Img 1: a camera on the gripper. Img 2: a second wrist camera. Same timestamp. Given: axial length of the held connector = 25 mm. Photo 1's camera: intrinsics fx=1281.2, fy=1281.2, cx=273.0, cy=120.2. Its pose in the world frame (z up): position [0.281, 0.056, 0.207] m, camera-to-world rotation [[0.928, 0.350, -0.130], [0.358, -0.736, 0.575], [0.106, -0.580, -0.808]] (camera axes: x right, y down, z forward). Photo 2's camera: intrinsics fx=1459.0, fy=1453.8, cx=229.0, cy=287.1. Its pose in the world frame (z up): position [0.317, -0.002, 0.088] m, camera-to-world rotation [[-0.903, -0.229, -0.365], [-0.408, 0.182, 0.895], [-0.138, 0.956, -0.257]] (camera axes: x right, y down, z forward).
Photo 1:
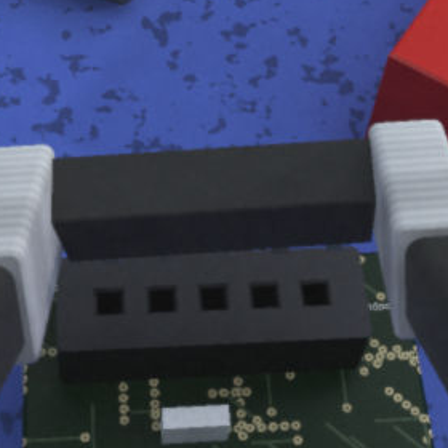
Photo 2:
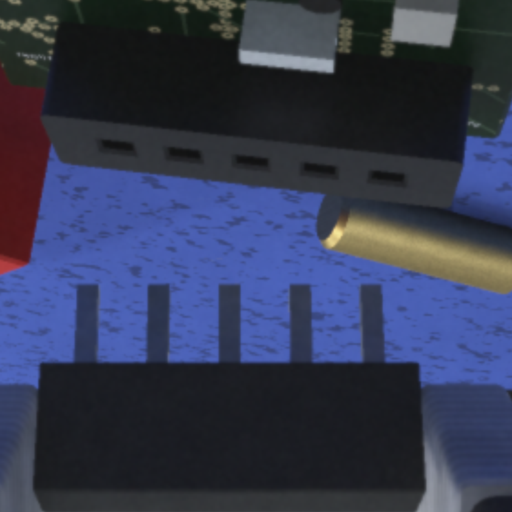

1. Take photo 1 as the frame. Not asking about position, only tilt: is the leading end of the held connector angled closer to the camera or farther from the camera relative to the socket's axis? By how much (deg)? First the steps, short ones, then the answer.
Leading end at (223, 249)
20 mm back along its center line: (214, 195)
If it were straight, that would be at (235, 174)
The difference has a component of 21.7 px closer to the camera
At about 6.4 px/mm, that's 21.7 / 6.4 = 3.4 mm
Its tail end leans asin(3.4 / 20) = 10° that way, so its leading end points farther from the camera
Answer: Farther, 10°
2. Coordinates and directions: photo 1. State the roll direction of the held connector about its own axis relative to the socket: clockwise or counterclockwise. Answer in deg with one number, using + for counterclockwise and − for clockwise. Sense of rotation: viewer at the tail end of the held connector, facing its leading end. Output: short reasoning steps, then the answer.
Across its leading end, its midline runs from (105, 257) to (342, 242)
Matched to the socket, that would run from (105, 261) to (342, 238)
So it's rolled about 2° clockwise
Answer: -2
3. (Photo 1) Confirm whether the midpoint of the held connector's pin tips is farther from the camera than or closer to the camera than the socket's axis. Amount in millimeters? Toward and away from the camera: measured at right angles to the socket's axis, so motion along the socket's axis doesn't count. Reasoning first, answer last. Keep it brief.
Photo 1: leading end at (223, 249), socket at (213, 296)
Photo 2: leading end at (229, 288), socket at (251, 163)
Let g be the gap along the axis, d the offset away from photo 1's camera, and s the offset to the right in photo 1
s ≈ 0.5 mm
In photo 1 it looks 6.9 mm out along the axis: 0.47 g + 0.88 d = 6.9
In photo 2 it looks 14.4 mm out along the axis: 0.94 g + 0.34 d - 0.04 s = 14.4
Solving: g = 15.5 mm, d = -0.4 mm
Answer: Closer, 0.4 mm
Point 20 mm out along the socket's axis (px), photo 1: (223, 231)
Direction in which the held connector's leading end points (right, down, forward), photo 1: [0.02, 0.45, 0.89]
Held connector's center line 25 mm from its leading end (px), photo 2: (229, 501)
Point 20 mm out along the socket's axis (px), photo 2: (227, 327)
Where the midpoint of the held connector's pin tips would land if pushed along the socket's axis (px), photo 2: (247, 161)
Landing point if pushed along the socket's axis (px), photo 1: (216, 299)
